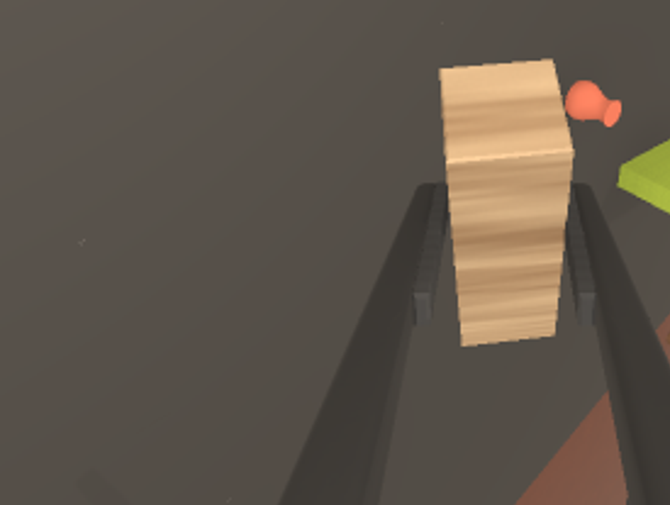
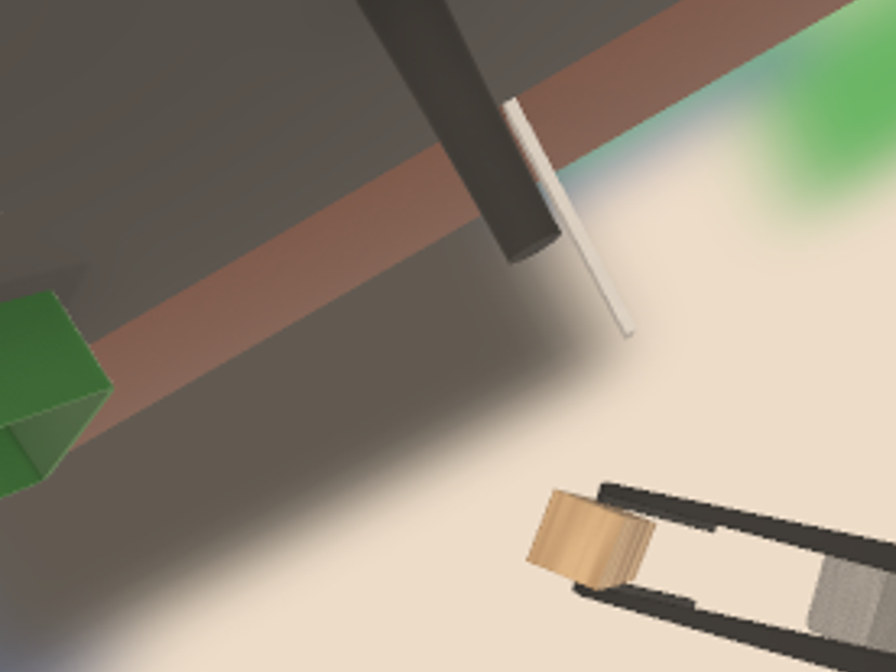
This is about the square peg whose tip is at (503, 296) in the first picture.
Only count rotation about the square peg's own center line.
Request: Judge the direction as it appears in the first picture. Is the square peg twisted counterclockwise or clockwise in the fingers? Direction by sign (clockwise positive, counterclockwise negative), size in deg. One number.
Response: -7
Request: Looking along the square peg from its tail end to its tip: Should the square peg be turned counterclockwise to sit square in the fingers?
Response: no
